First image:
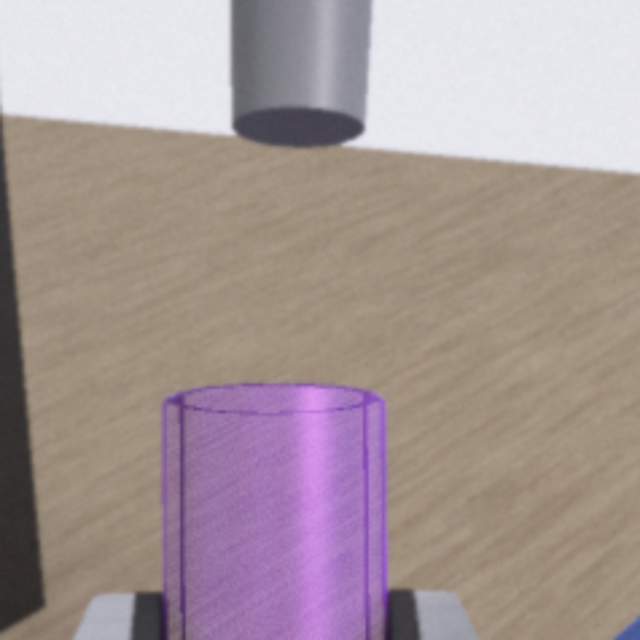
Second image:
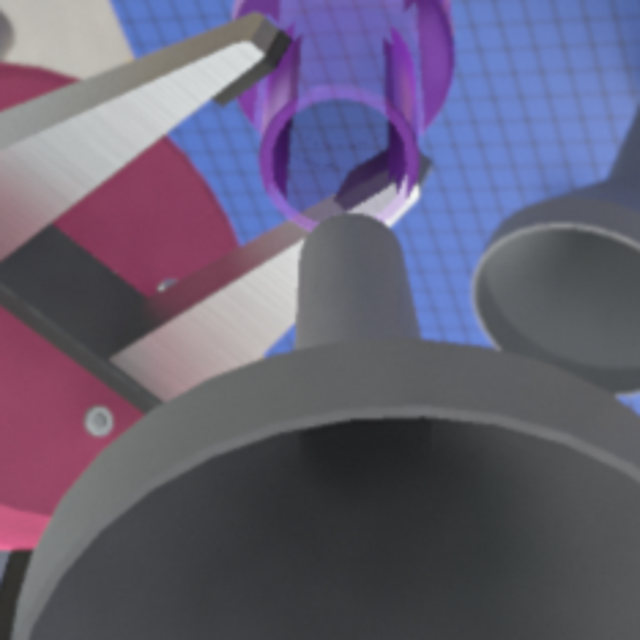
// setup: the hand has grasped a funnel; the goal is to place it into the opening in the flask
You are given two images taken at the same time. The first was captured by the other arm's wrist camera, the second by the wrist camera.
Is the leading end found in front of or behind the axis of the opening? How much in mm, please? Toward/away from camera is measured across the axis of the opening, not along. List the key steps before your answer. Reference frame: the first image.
The first image: leading end at (298, 128), opening at (273, 399)
The second image: leading end at (351, 261), opening at (339, 163)
Let g be the gap along the axis, d the offset away from the first image's camera, and s the offset to the right in the first image
s ≈ 2.4 mm
In the first image it looks 23.1 mm out along the axis: 0.99 g - 0.14 d = 23.1
In the second image it looks 1.6 mm across the axis (right is positive): 0.66 d + 0.75 s = 1.6
Solving: g = 23.3 mm, d = -0.3 mm
Answer: In front, 0.3 mm
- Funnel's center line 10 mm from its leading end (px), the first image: (300, 13)
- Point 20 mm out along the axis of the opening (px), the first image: (271, 167)
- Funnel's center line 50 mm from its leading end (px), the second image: (371, 503)
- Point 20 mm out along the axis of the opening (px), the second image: (337, 233)
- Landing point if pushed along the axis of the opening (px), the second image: (352, 177)
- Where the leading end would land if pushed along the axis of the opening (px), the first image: (300, 398)
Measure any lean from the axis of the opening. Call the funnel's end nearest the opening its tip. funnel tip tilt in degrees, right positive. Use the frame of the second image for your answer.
-2
